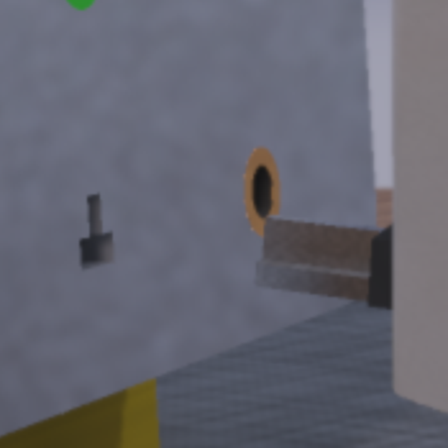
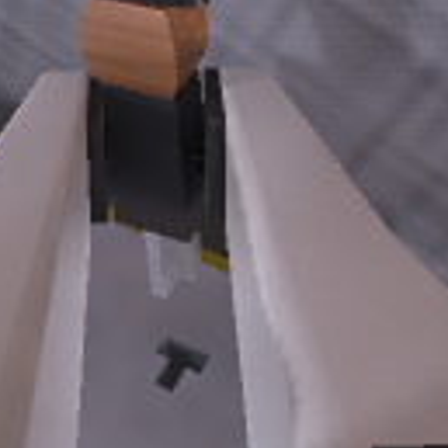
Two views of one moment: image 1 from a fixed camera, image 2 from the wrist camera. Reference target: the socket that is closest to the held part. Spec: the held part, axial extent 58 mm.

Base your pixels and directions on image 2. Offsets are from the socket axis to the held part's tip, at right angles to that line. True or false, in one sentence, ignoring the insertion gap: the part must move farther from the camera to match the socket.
False, it must not move farther from the camera.

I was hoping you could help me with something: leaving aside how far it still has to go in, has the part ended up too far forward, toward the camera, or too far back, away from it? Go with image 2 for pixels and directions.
back

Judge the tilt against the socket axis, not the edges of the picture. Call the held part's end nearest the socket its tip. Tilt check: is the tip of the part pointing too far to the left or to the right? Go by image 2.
right

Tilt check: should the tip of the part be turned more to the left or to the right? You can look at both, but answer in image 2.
left

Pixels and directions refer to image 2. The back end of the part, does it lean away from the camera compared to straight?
Yes

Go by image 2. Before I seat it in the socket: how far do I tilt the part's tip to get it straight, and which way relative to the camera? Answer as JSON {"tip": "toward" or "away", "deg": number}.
{"tip": "away", "deg": 11}

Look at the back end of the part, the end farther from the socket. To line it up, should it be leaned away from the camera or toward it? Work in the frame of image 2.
Toward it
